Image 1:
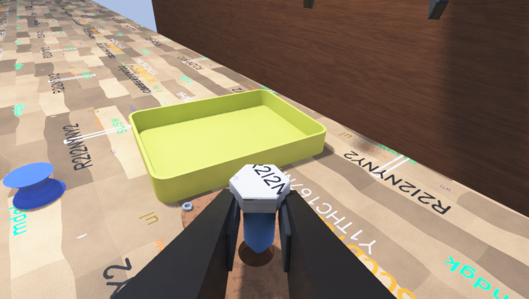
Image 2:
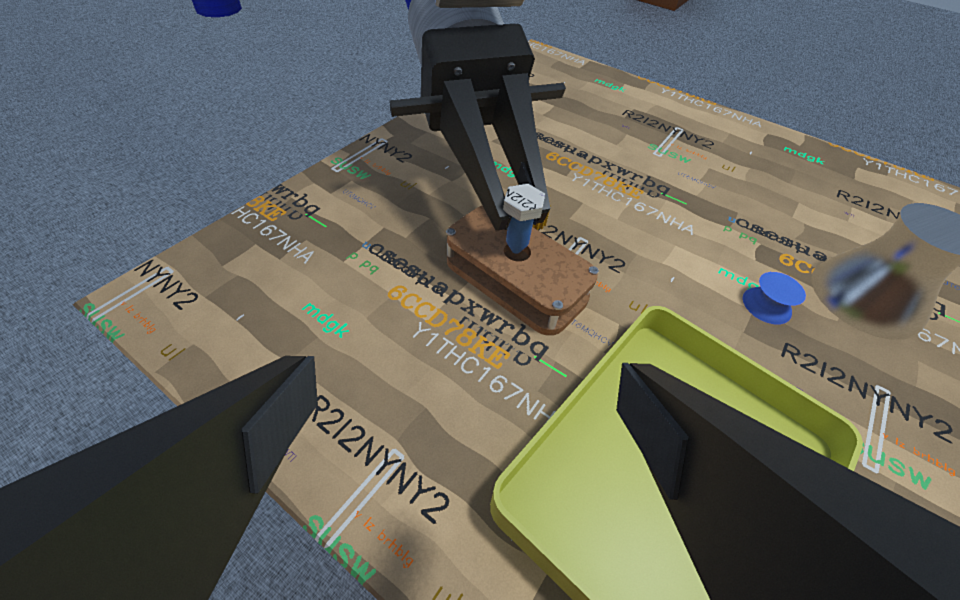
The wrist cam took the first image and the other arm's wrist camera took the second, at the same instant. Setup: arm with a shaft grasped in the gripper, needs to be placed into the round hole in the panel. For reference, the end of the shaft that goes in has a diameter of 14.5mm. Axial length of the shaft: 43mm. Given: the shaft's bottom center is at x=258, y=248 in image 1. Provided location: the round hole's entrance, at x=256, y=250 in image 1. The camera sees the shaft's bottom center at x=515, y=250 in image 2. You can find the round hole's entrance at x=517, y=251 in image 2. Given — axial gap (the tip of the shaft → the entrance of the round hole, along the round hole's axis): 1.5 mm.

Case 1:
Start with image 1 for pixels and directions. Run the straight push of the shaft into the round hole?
No. Move the shaft 1.3 mm to the left. Then push it straight in.
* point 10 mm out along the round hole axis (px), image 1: x=256, y=237
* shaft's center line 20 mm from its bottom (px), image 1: x=259, y=219
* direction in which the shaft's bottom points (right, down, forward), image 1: [-0.03, 0.84, 0.55]
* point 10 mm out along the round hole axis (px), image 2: x=519, y=240
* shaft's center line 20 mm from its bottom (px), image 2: x=519, y=226
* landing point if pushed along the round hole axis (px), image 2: x=515, y=252
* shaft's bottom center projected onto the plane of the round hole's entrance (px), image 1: x=258, y=250

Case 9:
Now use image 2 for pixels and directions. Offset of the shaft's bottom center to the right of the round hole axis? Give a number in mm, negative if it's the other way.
-1.0

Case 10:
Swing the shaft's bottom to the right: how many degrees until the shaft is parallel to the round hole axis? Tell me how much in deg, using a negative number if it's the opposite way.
0
